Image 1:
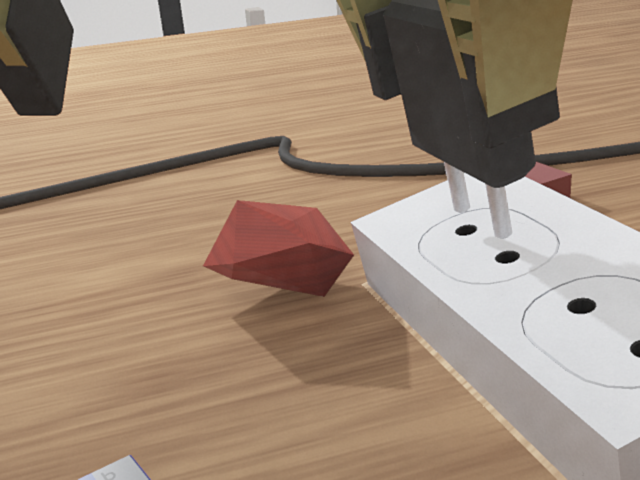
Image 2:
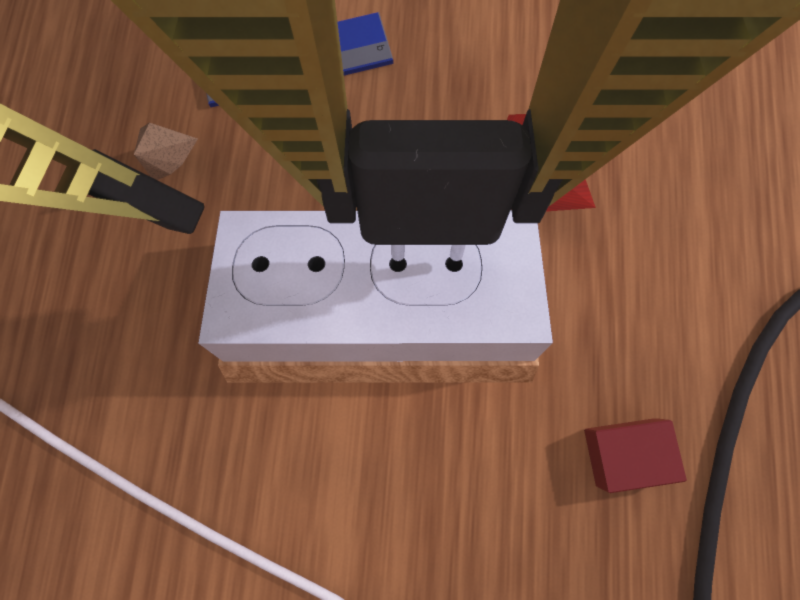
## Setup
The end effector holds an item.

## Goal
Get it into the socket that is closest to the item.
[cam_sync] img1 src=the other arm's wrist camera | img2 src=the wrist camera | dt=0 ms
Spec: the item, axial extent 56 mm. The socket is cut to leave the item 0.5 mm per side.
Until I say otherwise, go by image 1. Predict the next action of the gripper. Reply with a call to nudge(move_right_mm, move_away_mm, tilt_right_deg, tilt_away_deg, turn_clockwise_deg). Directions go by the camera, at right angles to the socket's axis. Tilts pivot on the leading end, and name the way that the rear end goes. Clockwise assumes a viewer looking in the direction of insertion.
nudge(0.0, 0.0, 0, 0, 0)
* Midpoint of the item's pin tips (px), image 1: (482, 221)
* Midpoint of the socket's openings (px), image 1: (485, 243)
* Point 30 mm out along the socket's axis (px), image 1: (466, 135)
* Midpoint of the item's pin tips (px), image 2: (427, 255)
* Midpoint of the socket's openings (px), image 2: (426, 263)
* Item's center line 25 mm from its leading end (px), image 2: (431, 213)
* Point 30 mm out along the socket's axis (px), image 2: (431, 215)
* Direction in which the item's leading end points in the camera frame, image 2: [0.00, 0.38, 0.93]
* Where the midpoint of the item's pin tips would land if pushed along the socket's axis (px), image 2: (426, 264)
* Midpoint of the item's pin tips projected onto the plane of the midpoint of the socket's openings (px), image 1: (485, 242)
